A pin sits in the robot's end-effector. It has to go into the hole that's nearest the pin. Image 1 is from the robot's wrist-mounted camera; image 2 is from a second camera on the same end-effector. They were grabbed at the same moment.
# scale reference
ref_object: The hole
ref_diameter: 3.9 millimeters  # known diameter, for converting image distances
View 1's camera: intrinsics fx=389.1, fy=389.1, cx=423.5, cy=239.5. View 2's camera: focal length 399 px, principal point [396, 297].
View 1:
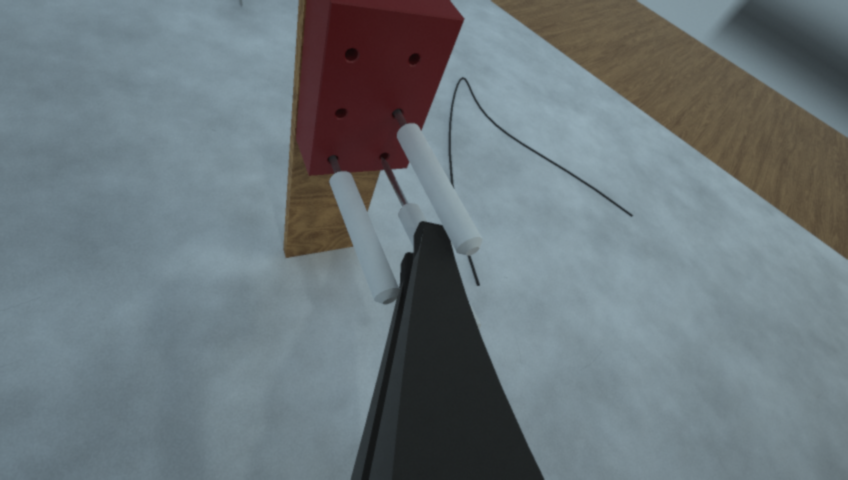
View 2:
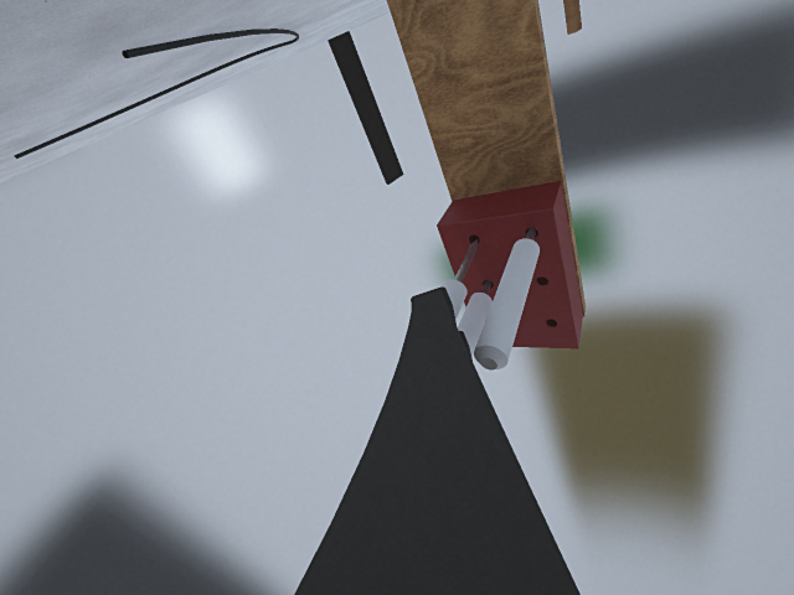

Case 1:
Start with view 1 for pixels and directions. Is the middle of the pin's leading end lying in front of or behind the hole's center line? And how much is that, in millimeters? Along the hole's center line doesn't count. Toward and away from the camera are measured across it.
In front, 0.5 mm
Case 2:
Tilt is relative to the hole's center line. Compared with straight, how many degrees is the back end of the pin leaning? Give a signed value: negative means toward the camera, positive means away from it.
-2°
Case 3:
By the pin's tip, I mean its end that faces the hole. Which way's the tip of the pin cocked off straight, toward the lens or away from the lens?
Away
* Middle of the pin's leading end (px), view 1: [381, 157]
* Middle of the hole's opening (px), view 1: [384, 156]
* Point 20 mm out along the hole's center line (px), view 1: [403, 195]
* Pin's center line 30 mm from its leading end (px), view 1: [411, 216]
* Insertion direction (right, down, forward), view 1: [-0.39, -0.80, 0.45]
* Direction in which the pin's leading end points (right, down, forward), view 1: [-0.40, -0.78, 0.48]
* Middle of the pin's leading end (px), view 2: [476, 239]
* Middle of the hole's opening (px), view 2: [474, 240]
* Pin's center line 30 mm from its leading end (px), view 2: [452, 294]
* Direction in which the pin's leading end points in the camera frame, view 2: [0.38, -0.65, 0.65]
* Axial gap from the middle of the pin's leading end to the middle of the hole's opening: 0.2 mm
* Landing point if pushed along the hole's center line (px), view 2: [477, 239]
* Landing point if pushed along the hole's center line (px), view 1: [381, 157]
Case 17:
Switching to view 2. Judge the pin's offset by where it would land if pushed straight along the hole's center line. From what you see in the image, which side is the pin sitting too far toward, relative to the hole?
The right
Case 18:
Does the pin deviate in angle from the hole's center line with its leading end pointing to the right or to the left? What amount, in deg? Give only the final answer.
Left, 1°
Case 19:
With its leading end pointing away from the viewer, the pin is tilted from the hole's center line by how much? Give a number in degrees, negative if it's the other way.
-1
